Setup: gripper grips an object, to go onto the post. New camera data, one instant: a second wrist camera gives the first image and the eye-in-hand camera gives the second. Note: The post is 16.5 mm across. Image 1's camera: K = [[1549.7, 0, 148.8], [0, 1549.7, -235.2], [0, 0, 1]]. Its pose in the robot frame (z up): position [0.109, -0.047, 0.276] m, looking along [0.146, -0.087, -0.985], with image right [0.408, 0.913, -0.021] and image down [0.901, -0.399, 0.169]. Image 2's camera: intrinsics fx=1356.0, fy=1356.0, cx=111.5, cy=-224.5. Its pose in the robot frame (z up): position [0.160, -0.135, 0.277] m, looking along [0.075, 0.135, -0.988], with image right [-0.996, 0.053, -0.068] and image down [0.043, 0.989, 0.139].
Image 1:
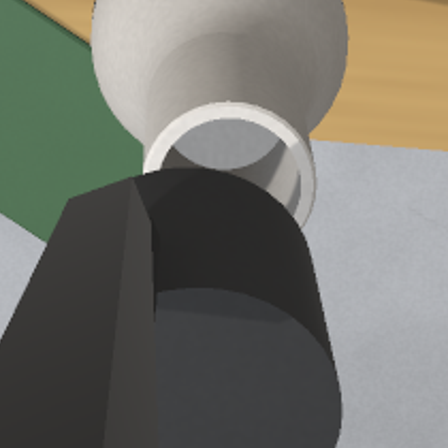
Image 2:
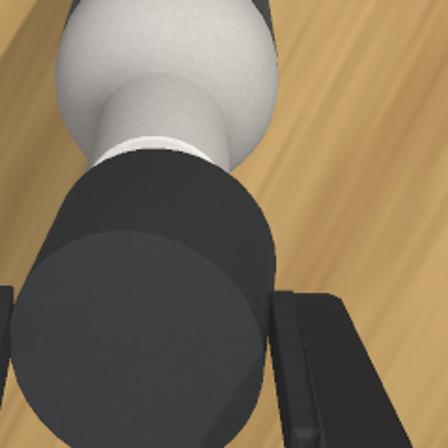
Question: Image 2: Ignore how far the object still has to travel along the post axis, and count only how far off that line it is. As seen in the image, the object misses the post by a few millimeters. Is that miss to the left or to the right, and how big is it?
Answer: To the right, 1 mm

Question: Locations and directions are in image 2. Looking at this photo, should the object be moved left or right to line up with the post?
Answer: It should be moved left.

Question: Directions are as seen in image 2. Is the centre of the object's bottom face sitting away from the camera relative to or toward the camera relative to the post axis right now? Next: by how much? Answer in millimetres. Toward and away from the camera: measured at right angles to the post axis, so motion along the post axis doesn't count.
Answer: Toward, 4 mm

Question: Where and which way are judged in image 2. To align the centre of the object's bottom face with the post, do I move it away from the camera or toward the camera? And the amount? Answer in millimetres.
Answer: Away, 4 mm

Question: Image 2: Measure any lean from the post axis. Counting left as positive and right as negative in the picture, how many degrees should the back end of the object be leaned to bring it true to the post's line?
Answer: -6.3°

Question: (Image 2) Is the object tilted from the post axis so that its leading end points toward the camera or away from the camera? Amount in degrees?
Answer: Toward, 0.7 degrees
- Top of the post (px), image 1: (229, 186)
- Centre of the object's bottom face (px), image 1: (184, 280)
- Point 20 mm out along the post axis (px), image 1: (236, 293)
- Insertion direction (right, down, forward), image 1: [0.02, -0.17, 0.99]
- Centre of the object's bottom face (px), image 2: (163, 254)
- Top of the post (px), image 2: (155, 209)
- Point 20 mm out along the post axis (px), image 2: (147, 306)
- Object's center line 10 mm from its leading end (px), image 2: (147, 309)
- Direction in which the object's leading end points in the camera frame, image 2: [0.18, -0.14, 0.97]
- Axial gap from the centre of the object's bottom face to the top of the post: 18 mm
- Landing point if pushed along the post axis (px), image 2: (168, 174)
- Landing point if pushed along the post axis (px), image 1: (184, 187)
